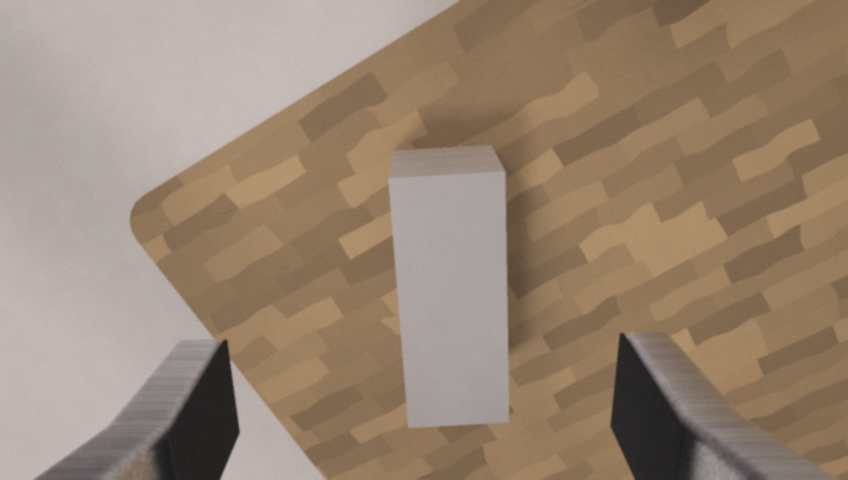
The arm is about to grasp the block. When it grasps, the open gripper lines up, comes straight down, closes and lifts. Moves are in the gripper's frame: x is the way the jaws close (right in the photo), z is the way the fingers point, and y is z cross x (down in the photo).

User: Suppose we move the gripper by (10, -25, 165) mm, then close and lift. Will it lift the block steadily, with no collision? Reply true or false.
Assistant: false
